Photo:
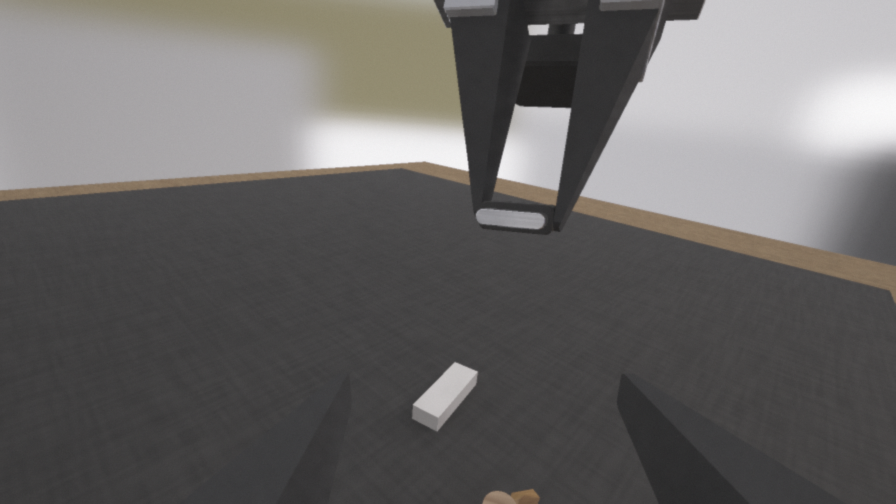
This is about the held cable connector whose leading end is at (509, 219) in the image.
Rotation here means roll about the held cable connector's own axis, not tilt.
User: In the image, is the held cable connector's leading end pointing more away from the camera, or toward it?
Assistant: toward
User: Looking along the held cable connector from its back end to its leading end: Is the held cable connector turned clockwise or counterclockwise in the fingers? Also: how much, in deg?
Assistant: clockwise, 2 degrees
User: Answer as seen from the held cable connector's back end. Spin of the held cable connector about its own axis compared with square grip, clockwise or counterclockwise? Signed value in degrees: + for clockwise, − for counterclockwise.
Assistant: 2
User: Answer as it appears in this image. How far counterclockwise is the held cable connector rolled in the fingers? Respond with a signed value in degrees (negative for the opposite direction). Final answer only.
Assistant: 2
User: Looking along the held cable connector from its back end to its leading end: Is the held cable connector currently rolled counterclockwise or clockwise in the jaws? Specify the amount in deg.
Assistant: clockwise, 2 degrees
